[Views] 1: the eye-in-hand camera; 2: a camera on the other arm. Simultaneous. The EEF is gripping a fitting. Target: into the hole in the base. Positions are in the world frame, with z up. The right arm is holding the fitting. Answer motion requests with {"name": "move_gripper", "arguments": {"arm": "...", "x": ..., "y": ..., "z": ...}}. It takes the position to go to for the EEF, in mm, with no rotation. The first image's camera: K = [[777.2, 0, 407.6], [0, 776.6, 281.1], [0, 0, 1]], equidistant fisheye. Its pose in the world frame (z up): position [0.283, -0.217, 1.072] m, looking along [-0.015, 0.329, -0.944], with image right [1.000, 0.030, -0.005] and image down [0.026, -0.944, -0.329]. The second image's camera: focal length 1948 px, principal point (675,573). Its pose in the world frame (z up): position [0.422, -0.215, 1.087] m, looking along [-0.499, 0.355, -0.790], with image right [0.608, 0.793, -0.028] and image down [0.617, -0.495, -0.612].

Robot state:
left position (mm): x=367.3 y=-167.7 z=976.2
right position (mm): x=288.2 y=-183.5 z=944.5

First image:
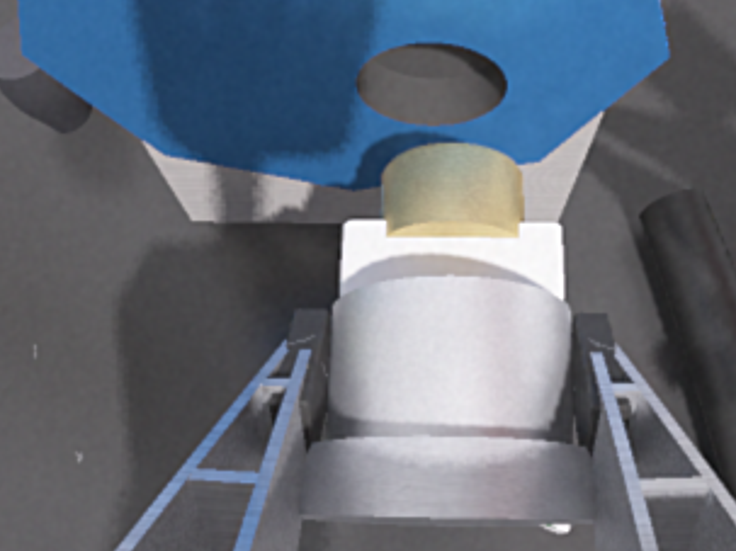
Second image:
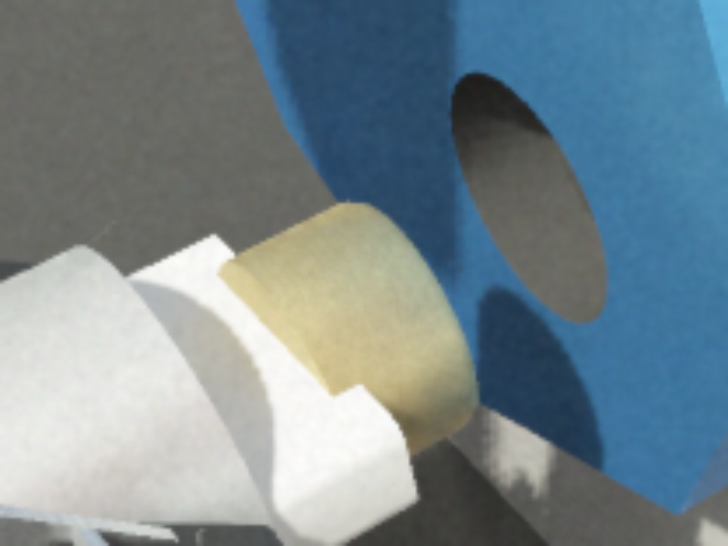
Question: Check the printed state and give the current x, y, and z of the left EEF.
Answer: x=367.3 y=-167.7 z=976.2

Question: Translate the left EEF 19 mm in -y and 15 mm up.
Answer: {"name": "move_gripper", "arguments": {"arm": "left", "x": 367.3, "y": -186.7, "z": 991.2}}
